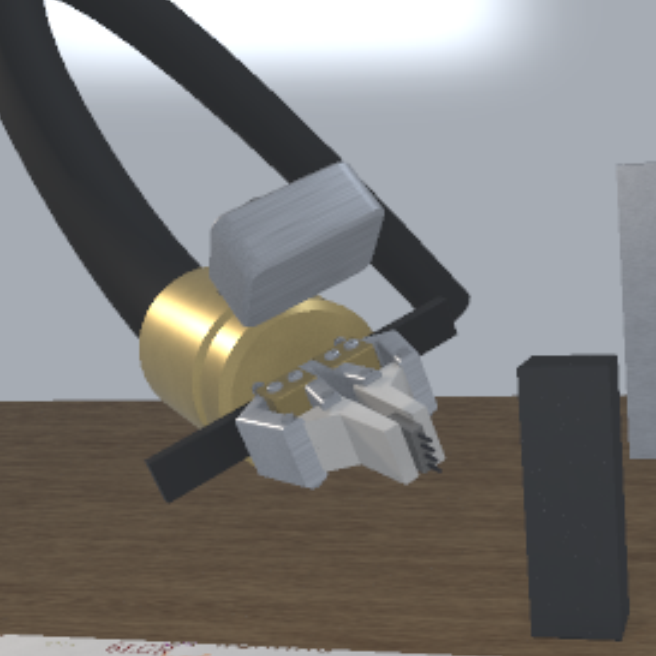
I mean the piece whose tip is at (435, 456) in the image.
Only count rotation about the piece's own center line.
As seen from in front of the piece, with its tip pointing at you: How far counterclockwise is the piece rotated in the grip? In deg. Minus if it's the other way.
-2.4
